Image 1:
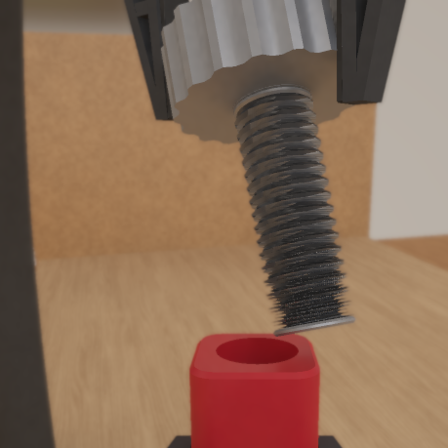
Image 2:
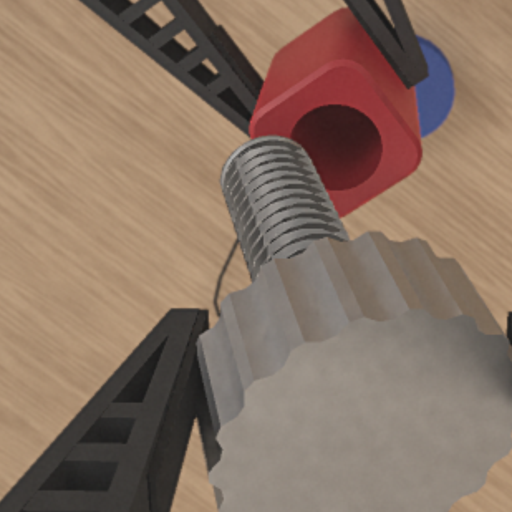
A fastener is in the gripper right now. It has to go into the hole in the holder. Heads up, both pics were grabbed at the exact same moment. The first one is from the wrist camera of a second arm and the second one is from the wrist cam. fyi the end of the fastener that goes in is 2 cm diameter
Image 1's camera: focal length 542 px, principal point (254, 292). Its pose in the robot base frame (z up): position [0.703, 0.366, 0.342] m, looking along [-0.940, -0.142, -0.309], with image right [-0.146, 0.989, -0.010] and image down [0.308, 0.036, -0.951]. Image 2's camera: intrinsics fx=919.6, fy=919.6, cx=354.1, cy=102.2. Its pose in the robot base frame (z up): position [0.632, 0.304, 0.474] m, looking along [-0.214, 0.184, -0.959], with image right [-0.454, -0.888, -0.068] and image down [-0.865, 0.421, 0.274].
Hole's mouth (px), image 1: (257, 349)
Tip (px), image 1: (314, 329)
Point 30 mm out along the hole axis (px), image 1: (257, 227)
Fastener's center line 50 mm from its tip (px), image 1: (275, 124)
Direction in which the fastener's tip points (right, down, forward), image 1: [0.18, 0.98, -0.09]
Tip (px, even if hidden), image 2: (265, 173)
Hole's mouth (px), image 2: (335, 148)
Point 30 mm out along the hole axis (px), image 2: (328, 213)
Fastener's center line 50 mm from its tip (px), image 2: (332, 334)
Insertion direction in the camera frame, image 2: [0.02, -0.35, 0.94]
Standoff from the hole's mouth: 6.9 mm
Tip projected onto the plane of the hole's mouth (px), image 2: (269, 160)
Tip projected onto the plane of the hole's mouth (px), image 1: (314, 358)
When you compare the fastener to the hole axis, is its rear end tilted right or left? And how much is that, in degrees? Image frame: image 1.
Left, 11°
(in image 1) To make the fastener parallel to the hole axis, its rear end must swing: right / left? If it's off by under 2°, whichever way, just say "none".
Right
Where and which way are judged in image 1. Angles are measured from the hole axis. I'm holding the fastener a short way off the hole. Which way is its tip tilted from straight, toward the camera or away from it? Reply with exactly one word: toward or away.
toward
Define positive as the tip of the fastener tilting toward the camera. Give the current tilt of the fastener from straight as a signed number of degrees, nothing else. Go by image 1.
17
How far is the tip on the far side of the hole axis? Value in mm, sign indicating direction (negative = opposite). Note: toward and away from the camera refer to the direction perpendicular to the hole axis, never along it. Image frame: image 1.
-5.1
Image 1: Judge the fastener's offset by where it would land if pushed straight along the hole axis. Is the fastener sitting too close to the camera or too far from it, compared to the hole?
Too close
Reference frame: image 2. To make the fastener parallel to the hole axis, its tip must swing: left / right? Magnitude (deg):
Right, 20°
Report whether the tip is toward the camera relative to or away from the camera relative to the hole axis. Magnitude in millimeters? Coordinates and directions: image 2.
Away, 5.6 mm
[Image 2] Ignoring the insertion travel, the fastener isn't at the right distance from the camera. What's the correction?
Bring it closer to the camera.
